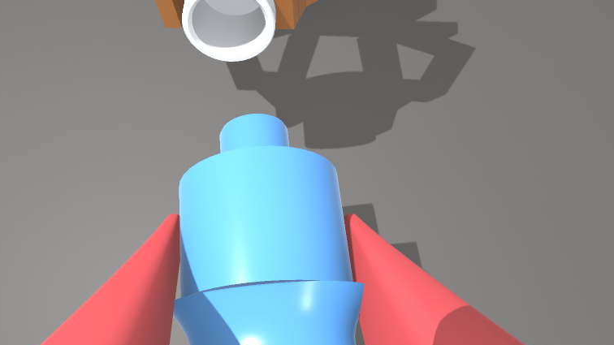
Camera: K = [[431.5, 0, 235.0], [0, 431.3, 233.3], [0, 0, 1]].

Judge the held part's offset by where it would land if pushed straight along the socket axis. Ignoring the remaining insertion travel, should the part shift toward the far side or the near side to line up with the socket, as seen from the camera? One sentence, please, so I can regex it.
It should shift toward the near side.
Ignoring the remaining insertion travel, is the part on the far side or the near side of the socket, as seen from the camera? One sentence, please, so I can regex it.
It is on the far side.
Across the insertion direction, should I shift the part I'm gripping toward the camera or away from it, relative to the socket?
I should shift it toward the camera.
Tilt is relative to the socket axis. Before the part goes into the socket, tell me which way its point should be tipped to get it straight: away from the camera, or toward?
Away
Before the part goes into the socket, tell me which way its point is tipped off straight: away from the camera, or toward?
Toward
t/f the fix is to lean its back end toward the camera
true
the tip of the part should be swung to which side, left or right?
right
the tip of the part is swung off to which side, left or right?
left
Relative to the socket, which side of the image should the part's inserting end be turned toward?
Right
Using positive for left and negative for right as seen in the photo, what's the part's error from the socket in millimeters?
-9.4 mm
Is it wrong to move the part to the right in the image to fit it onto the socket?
Yes
